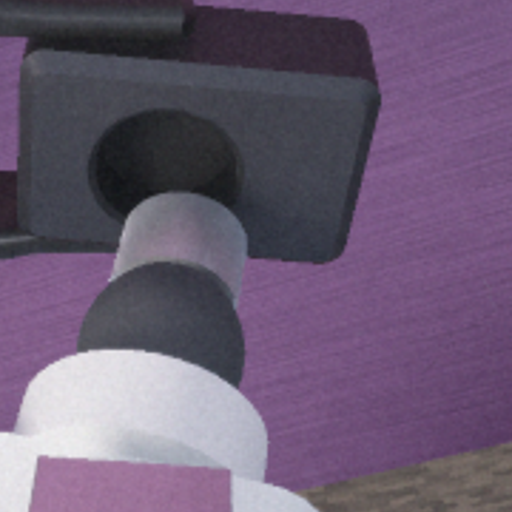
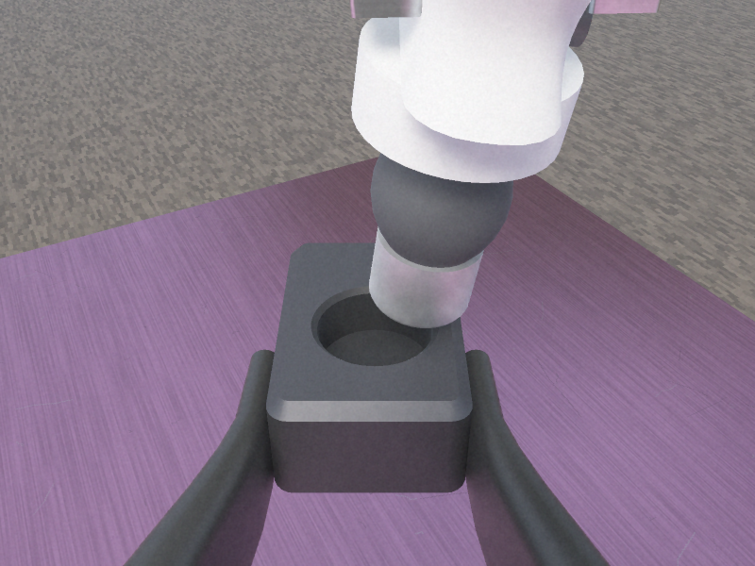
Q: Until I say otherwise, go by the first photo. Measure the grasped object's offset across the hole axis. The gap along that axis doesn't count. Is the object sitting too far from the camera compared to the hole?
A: Yes

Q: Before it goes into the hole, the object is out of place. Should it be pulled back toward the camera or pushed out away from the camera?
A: Pulled back

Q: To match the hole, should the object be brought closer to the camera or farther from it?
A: Closer

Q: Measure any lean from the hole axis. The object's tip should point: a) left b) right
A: a

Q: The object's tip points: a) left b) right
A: b

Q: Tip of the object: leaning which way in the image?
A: Right

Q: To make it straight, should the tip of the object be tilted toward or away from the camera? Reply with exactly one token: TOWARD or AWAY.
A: AWAY

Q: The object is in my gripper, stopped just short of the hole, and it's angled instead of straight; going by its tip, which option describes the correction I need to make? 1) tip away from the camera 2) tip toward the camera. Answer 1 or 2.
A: 1

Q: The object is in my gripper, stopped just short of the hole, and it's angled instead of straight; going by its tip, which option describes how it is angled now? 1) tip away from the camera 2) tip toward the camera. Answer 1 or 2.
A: 2

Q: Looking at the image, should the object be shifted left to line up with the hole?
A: Yes

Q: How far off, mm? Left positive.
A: -3 mm

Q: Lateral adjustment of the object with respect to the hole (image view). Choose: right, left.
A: Left
